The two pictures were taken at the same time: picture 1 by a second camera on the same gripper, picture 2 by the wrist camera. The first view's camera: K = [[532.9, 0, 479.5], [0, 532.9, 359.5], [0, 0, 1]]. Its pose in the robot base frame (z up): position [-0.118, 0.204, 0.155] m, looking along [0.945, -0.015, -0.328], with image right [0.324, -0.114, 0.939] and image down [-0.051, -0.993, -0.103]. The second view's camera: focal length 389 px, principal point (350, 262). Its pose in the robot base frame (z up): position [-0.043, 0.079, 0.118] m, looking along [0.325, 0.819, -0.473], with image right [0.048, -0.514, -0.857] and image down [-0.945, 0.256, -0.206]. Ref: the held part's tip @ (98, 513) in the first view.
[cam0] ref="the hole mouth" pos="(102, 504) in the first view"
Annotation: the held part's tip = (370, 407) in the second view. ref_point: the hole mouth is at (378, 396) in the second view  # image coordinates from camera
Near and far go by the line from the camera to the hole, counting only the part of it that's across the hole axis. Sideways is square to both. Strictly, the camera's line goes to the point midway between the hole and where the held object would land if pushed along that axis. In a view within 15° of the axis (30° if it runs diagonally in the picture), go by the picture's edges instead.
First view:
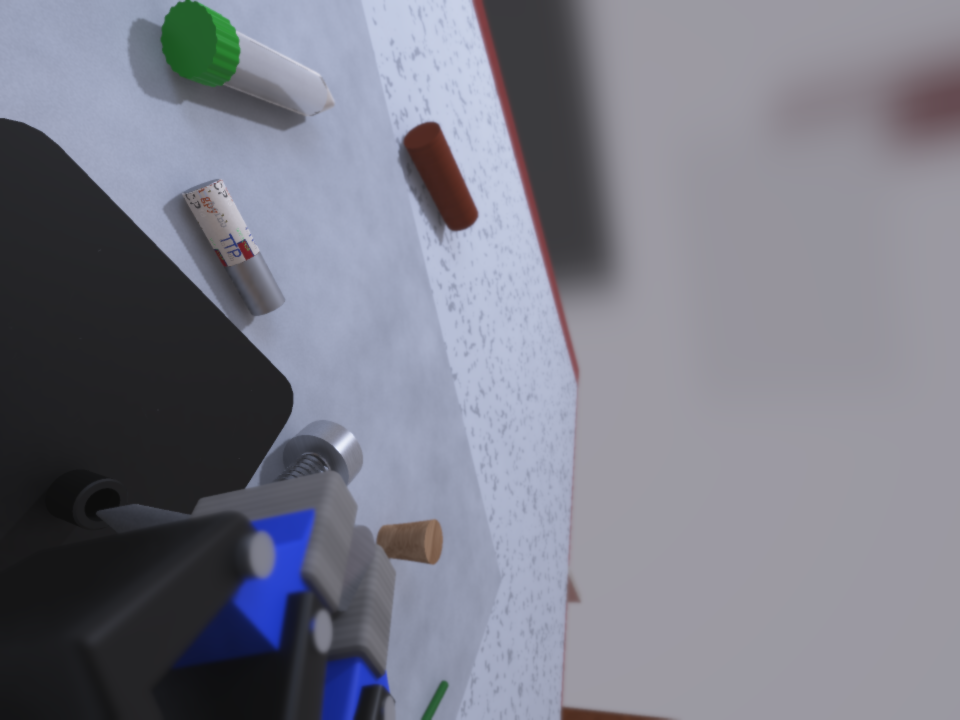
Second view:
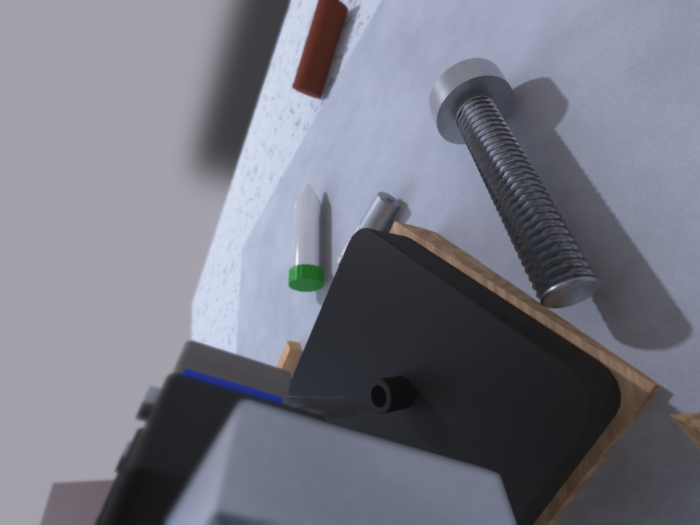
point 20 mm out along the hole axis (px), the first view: (163, 527)
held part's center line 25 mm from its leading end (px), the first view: (196, 533)
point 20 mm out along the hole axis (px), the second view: (326, 405)
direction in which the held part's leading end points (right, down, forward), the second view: [0.77, 0.22, 0.60]
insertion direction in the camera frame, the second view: [0.75, 0.10, 0.65]
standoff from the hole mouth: 3.8 mm
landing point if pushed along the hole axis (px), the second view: (379, 405)
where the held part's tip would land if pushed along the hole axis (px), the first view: (87, 508)
